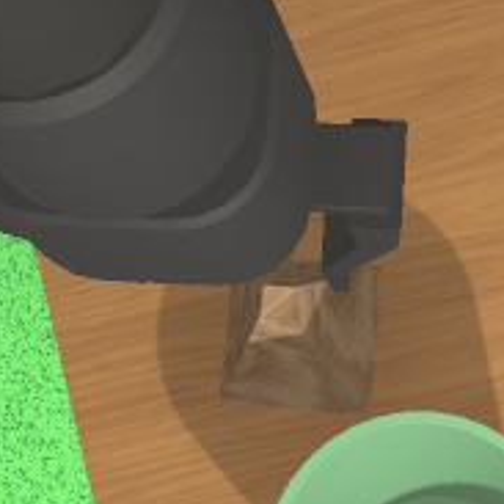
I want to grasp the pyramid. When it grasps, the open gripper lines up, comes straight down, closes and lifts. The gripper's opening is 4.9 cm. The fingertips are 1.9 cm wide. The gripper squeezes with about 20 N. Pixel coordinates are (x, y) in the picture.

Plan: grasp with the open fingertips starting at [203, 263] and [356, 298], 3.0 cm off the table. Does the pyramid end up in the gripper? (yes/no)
yes
